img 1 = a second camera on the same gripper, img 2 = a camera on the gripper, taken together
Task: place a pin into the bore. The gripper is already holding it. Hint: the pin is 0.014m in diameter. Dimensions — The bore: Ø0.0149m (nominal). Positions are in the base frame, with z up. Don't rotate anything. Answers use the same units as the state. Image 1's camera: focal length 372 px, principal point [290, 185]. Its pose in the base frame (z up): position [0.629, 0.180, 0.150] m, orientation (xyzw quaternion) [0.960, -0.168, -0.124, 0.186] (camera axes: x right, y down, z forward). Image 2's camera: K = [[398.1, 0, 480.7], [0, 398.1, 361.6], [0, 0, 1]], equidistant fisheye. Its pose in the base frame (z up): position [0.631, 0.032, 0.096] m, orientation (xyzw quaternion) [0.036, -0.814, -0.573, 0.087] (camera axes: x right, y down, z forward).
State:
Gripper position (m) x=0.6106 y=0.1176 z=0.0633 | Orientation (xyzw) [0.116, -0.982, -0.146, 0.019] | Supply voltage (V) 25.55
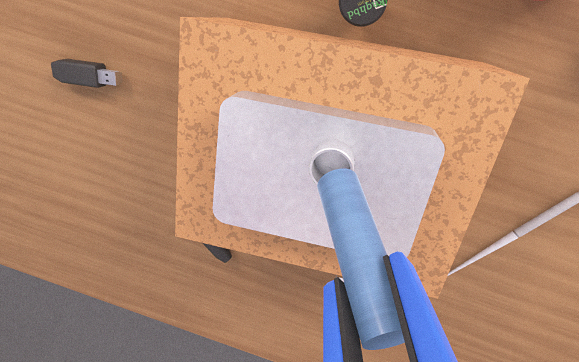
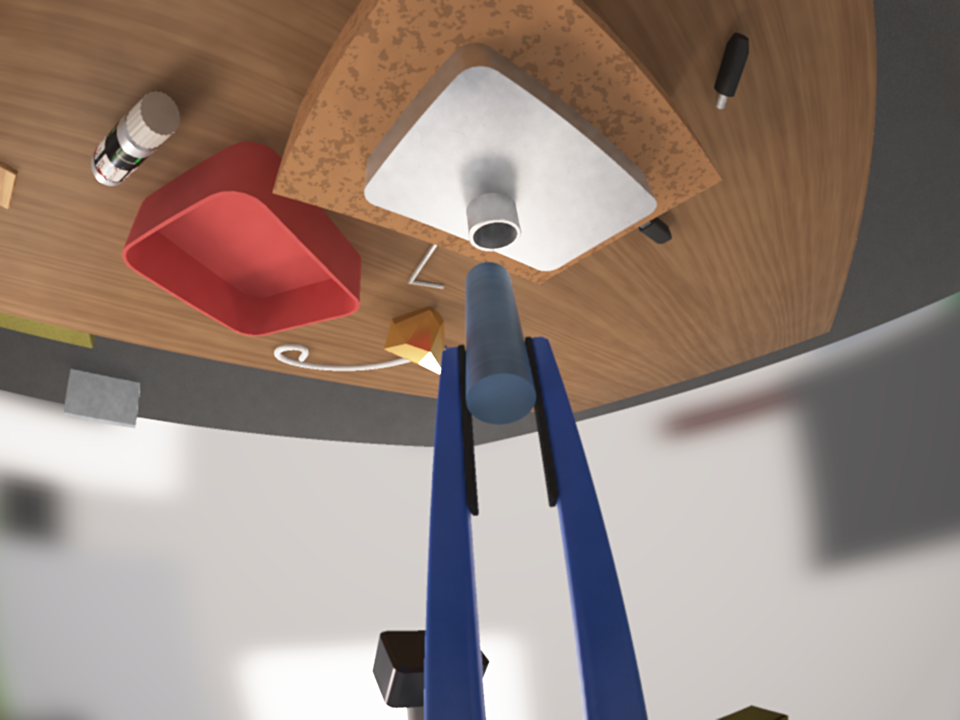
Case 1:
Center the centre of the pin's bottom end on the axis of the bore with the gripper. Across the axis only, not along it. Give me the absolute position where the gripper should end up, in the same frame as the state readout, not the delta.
x=0.6065 y=0.1167 z=0.0633
